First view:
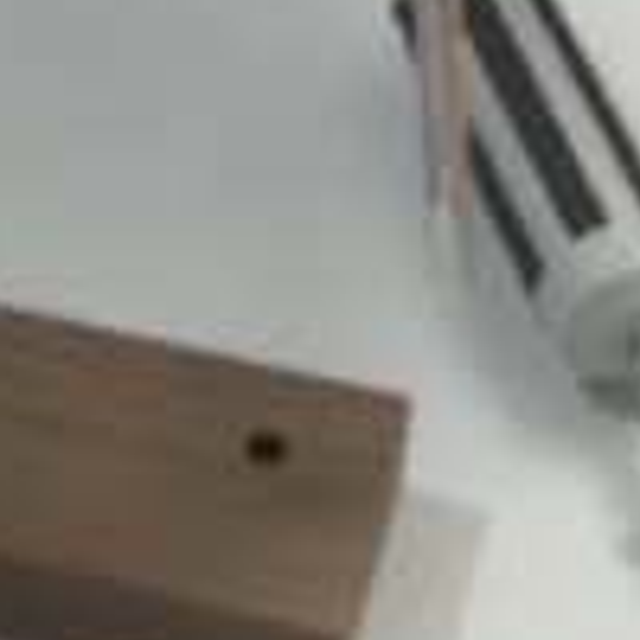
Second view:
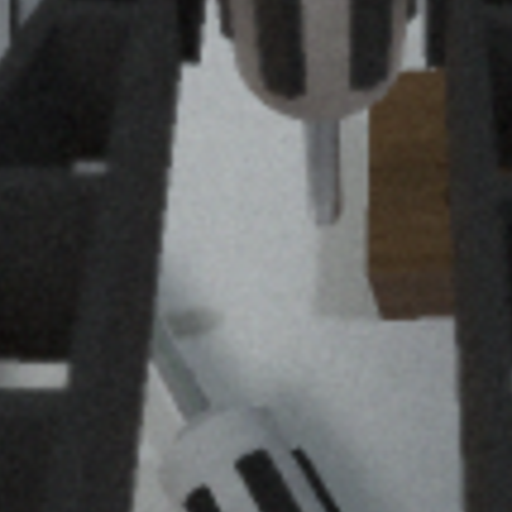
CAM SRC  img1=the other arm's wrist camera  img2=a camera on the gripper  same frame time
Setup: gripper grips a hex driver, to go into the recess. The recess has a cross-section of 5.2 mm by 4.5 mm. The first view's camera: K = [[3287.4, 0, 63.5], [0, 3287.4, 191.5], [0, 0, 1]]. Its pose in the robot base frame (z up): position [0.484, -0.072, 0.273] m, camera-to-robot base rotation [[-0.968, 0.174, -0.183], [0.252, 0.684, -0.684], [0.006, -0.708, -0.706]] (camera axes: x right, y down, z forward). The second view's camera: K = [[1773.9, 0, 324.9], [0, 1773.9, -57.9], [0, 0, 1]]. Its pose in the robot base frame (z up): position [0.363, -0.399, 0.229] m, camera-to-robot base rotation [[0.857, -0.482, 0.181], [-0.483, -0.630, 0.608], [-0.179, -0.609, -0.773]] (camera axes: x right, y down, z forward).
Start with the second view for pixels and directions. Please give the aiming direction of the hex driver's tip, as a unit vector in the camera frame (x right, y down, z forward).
[0.01, 0.47, 0.88]
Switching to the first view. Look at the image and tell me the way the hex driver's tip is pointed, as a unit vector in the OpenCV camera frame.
[0.11, 0.84, 0.53]
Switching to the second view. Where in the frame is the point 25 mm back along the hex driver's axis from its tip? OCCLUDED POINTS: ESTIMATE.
(322,141)
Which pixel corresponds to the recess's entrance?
(459,194)
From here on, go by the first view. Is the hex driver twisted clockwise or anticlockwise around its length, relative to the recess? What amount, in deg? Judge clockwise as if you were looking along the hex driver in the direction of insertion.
Hard to tell from this view: somewhere between 8° clockwise and 33° anticlockwise. A closer look or another angle would help.
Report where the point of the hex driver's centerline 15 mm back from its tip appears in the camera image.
(445,152)
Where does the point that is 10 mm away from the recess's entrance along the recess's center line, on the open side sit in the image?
(271,383)
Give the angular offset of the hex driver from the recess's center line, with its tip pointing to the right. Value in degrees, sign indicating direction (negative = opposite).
8
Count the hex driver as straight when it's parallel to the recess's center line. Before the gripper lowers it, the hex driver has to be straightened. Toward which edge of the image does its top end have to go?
Right
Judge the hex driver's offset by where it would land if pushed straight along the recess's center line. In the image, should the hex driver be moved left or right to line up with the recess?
Left
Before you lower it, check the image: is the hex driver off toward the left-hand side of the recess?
No
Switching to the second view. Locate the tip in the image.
(324,213)
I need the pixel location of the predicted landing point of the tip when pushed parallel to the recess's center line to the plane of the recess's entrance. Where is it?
(348,278)
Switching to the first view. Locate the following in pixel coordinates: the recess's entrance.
(266,448)
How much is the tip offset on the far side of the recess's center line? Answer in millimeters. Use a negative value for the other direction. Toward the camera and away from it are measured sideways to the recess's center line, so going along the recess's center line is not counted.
10
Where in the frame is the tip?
(452,278)
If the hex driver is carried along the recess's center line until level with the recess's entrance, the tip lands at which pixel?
(437,397)
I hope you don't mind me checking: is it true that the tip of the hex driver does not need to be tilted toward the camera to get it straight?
Yes
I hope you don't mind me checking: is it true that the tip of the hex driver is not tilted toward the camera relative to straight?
No
